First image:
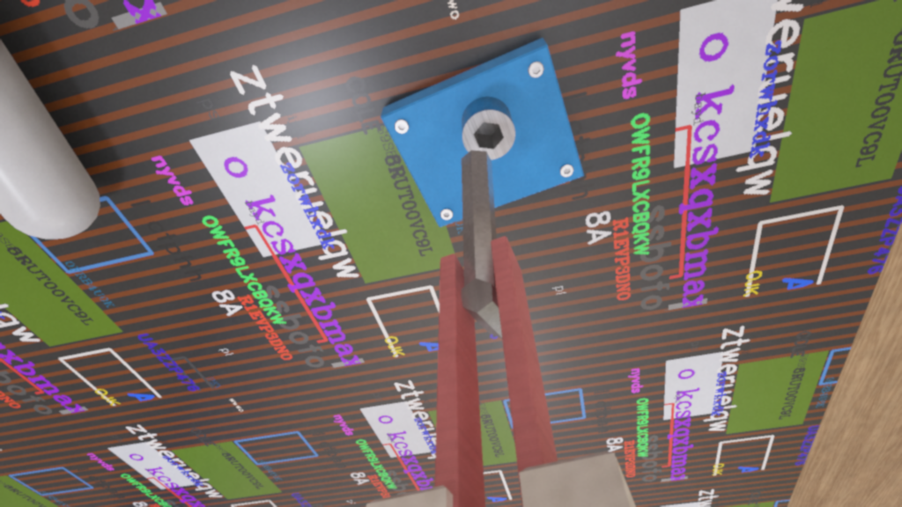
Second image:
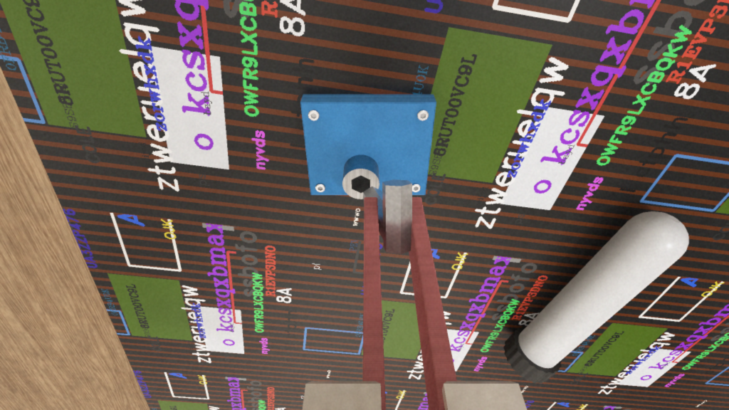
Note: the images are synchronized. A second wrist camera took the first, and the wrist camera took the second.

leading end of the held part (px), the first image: x=476, y=158
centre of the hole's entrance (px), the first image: x=488, y=135
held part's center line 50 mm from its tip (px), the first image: x=483, y=309
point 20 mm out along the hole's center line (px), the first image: x=493, y=164
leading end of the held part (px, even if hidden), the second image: x=372, y=196
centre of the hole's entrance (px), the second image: x=360, y=184
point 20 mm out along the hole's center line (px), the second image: x=360, y=211
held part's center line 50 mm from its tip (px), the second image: x=398, y=236
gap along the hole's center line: 10 mm
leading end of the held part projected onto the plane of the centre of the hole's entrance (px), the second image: x=371, y=182
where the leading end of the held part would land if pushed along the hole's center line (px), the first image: x=474, y=144
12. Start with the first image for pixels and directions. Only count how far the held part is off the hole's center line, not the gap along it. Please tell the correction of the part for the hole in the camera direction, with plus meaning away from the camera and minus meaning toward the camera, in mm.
-2 mm
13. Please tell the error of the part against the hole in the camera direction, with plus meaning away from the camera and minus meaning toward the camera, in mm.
+2 mm
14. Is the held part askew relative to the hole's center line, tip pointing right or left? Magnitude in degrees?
right, 3.4 deg
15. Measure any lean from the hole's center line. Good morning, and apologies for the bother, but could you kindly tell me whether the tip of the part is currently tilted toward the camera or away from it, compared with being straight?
Toward
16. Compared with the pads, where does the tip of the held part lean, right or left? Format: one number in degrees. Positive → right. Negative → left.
+8.6
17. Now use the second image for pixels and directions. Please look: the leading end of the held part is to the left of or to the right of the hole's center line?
right
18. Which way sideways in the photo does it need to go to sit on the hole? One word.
left
